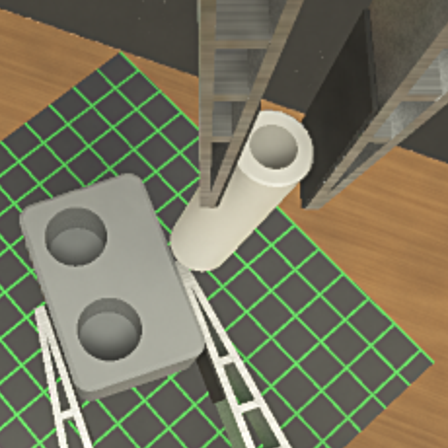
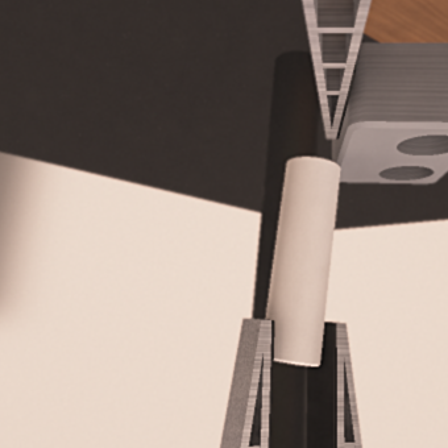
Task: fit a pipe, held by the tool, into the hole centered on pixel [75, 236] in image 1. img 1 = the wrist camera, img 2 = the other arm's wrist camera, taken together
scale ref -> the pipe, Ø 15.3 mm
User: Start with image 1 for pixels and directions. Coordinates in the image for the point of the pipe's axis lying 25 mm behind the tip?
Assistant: [228, 205]
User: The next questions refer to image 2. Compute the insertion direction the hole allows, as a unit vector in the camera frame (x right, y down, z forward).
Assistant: [0.04, -0.97, 0.25]
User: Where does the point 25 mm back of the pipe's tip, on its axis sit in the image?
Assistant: [303, 252]
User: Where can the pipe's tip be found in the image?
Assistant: [313, 166]
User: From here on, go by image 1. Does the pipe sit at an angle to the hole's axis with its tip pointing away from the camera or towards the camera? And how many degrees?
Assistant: 1.3 degrees towards
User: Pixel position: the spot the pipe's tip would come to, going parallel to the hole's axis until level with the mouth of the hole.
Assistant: [199, 245]
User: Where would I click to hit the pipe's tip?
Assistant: [200, 242]
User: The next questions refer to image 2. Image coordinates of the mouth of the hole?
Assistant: [406, 173]
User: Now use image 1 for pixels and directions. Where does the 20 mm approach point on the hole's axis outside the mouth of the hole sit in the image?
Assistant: [73, 207]
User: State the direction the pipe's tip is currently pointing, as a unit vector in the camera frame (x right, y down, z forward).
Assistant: [-0.05, 0.26, 0.96]
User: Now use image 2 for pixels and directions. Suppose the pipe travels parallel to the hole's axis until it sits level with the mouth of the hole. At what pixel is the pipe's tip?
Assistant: [313, 159]
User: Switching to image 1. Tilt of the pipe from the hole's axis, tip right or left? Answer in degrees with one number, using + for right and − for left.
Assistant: -6.2
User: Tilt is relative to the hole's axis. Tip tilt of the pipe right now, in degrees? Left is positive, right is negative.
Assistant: +6.2°
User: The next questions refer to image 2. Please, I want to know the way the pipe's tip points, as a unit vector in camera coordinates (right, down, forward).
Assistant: [0.15, -0.95, 0.27]
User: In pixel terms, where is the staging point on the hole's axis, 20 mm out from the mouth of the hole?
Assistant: [408, 238]
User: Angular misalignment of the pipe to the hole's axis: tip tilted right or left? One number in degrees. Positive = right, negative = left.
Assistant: +5.7
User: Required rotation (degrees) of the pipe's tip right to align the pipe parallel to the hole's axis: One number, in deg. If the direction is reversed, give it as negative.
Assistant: -5.7
